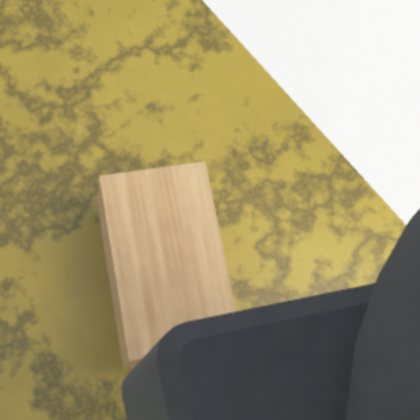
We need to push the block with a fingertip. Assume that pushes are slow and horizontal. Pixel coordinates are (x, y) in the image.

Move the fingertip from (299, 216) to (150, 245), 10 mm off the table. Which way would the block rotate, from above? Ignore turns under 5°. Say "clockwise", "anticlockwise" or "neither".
anticlockwise
